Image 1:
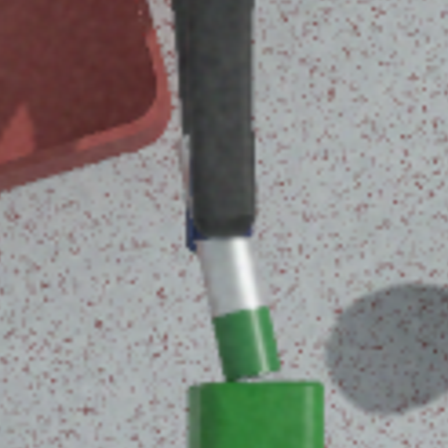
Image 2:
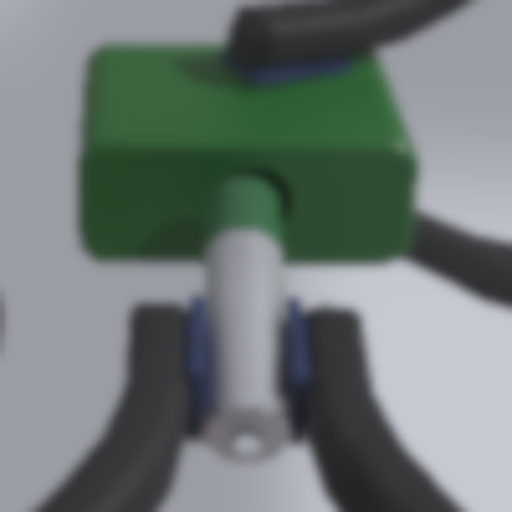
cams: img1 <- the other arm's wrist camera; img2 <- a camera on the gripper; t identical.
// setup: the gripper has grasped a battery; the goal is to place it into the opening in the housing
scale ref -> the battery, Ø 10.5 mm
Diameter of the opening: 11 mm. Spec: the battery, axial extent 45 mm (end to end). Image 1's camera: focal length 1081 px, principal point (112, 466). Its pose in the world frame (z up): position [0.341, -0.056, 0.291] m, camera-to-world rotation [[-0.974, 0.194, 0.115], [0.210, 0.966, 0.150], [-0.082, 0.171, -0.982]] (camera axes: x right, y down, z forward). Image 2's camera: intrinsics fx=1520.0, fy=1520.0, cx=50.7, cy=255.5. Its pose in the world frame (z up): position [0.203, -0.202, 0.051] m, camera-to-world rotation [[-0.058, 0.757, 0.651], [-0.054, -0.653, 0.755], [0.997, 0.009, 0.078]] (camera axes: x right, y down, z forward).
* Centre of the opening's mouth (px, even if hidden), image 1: (252, 383)
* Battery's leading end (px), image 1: (253, 377)
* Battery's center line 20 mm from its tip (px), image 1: (230, 268)
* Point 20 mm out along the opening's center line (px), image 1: (252, 270)
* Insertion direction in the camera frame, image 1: [0.01, 1.00, 0.06]
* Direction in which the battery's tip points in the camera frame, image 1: [0.21, 0.98, 0.02]
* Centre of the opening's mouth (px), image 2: (252, 202)
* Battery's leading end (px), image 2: (241, 204)
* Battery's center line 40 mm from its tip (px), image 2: (246, 411)
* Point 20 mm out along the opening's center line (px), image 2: (263, 273)
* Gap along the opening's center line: 1 mm
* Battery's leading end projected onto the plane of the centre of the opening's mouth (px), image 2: (241, 200)
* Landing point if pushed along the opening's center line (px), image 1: (253, 383)

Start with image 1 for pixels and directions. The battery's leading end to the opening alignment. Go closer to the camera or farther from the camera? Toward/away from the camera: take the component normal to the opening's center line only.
Closer

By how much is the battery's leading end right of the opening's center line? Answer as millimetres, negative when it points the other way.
0

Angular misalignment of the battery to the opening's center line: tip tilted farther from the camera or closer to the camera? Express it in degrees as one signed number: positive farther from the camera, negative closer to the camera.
-1

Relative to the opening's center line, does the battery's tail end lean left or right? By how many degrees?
Left, 11 deg
